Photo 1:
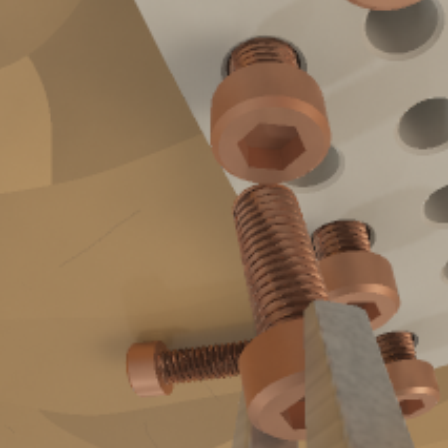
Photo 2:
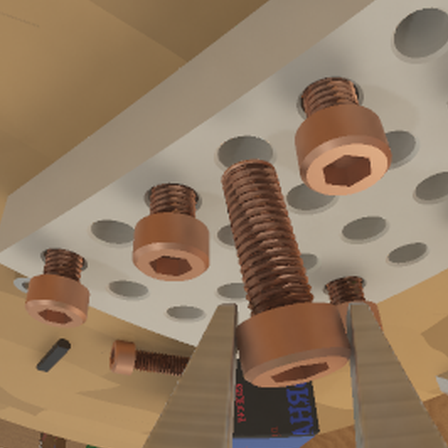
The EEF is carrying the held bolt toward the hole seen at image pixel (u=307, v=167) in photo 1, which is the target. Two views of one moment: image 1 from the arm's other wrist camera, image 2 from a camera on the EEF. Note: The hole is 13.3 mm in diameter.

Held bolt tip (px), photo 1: (264, 205)
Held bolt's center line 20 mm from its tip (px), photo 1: (285, 286)
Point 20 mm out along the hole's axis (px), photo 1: (319, 243)
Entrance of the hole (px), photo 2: (245, 157)
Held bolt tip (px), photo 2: (248, 174)
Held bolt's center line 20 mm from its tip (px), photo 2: (268, 256)
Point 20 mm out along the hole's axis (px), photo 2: (250, 225)
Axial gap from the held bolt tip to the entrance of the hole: 14 mm
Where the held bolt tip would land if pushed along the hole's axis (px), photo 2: (245, 129)
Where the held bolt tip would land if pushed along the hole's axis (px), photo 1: (260, 155)
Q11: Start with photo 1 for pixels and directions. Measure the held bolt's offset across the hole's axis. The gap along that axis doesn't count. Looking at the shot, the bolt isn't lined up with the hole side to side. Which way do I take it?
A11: Right
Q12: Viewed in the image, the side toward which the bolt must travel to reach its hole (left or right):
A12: Right
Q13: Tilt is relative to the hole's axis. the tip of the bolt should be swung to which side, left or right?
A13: right
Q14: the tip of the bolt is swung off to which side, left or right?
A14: left
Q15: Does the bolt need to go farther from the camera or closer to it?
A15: Farther from the camera, by 5 mm.
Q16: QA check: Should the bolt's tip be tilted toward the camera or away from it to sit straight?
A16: The tip should be tilted 5° toward the camera.
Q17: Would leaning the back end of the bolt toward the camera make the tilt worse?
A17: Yes
